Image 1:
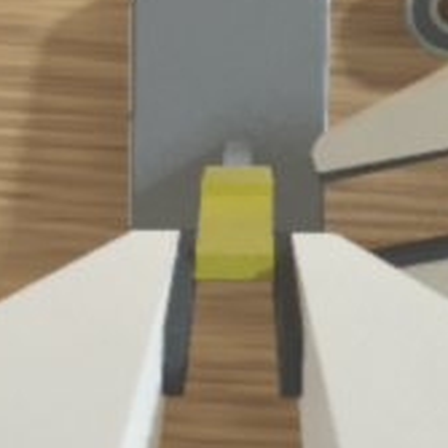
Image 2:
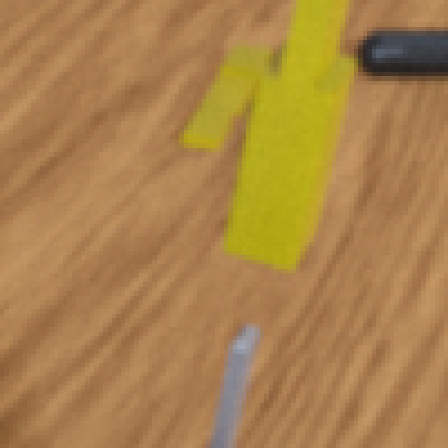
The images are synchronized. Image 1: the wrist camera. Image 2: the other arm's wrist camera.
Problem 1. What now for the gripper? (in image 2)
It's lined up and straight, so push it straight on.
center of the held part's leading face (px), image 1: [237, 188]
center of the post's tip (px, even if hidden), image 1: [237, 180]
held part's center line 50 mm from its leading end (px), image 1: [235, 246]
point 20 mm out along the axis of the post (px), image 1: [236, 198]
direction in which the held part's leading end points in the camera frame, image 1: [-0.03, -0.11, 0.99]
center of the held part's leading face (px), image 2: [269, 241]
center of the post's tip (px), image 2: [246, 335]
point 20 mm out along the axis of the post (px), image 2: [285, 158]
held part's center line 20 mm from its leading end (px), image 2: [312, 51]
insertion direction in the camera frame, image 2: [-0.15, 0.82, 0.54]
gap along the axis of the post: 11 mm
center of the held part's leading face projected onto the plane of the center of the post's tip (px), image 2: [248, 335]
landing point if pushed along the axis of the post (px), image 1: [237, 179]
